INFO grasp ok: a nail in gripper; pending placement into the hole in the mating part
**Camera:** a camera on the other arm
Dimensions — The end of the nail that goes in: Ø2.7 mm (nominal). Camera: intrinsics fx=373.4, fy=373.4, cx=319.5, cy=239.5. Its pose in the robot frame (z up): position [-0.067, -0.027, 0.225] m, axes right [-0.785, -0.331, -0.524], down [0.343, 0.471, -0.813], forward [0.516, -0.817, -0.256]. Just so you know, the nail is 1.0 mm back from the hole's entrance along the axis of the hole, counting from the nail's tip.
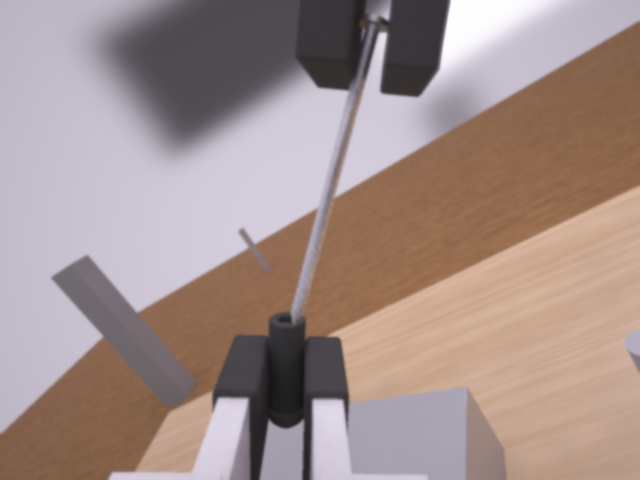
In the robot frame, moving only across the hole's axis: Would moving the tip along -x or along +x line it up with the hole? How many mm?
4.6 mm +x

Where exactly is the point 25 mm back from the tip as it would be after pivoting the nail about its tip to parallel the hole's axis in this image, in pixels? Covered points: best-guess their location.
(294, 214)

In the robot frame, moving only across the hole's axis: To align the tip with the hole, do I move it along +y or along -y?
-y

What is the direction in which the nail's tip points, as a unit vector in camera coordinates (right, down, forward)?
[-0.25, 0.94, 0.23]

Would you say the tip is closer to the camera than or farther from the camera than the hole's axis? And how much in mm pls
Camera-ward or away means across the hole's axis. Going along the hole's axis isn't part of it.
7.3 mm closer

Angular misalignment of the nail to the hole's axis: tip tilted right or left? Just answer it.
Left

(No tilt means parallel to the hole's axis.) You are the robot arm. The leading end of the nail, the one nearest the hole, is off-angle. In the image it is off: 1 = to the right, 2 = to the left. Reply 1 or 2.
2

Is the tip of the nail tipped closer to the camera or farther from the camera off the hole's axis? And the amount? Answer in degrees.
3° farther

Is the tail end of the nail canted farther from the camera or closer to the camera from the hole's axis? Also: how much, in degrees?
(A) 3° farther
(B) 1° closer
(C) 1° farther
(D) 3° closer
D

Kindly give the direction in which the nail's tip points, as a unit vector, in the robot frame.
[0.64, 0.33, -0.69]

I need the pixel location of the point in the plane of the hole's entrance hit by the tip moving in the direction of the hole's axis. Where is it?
(293, 331)

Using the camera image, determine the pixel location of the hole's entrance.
(287, 318)

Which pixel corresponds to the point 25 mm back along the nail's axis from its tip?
(321, 219)

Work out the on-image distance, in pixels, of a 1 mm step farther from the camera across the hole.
1.7

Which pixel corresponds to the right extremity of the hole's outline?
(296, 318)

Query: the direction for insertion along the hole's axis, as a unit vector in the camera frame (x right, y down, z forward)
[-0.02, 0.98, 0.21]

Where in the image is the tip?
(293, 327)

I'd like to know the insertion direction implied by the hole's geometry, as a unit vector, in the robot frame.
[0.46, 0.30, -0.84]
